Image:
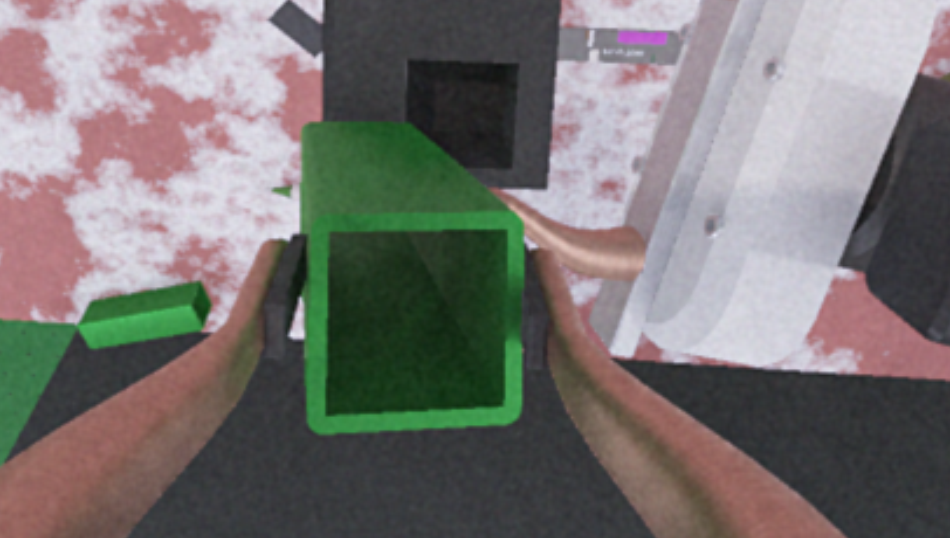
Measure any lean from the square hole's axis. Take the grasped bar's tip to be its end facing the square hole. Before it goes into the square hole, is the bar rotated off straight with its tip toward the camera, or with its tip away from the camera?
It's rotated with its tip away from the camera.

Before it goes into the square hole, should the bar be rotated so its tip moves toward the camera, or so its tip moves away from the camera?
It should be rotated so its tip moves toward the camera.

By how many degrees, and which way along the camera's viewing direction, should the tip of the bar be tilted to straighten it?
12° toward the camera

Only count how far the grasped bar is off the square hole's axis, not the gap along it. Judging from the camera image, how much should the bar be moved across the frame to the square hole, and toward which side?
18.0 mm toward the right

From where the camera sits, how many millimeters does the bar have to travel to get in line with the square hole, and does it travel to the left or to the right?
18.0 mm, to the right

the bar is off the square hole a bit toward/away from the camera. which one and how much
away, 10.3 mm

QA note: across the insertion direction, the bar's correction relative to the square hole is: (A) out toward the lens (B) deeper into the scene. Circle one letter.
A

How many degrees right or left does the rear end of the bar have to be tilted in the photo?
9° left.
